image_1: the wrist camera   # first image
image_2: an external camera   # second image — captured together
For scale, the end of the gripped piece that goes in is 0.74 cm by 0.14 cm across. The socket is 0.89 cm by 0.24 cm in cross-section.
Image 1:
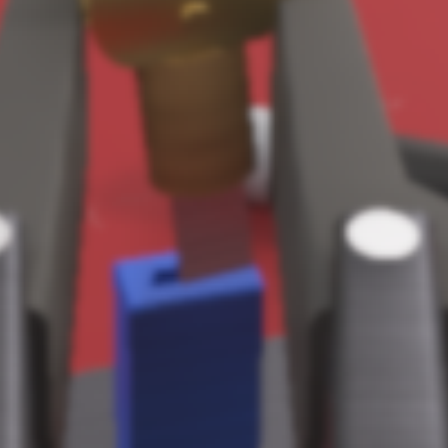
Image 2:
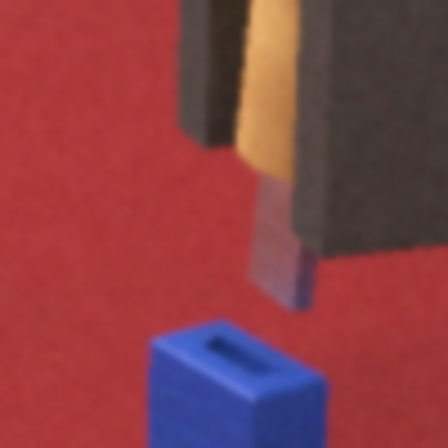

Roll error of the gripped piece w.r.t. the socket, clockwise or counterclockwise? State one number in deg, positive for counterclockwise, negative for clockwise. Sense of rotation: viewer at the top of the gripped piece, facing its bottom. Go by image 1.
-1

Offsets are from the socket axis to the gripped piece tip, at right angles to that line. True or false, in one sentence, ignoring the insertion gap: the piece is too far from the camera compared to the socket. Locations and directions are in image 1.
False, it is not too far from the camera.

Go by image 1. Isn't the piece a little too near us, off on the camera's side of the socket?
Yes

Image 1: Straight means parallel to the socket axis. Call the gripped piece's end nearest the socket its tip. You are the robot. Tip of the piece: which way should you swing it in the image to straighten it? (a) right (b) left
b
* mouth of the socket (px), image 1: [187, 272]
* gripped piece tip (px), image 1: [215, 272]
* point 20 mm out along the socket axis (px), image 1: [188, 105]
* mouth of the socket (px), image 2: [238, 356]
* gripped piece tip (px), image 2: [277, 294]
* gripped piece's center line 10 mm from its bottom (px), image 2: [290, 184]
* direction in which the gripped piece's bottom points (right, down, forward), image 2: [-0.09, 0.87, 0.48]
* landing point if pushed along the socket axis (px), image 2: [275, 336]
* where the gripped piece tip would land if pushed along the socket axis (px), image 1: [215, 302]

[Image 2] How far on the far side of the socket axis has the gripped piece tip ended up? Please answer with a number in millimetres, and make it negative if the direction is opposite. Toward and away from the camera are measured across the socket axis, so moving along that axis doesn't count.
4.2
